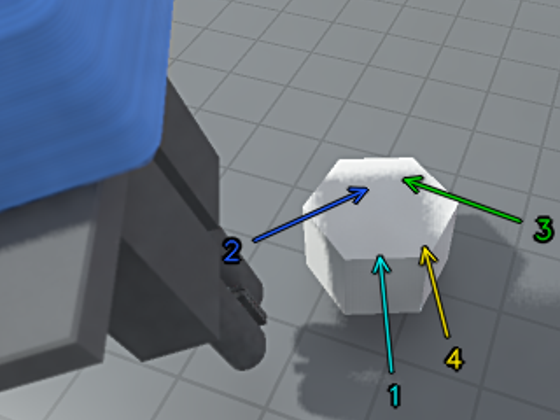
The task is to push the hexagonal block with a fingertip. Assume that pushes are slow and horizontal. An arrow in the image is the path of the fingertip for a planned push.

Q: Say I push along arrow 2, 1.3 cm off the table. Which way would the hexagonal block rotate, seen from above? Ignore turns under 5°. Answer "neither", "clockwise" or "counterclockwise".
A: clockwise
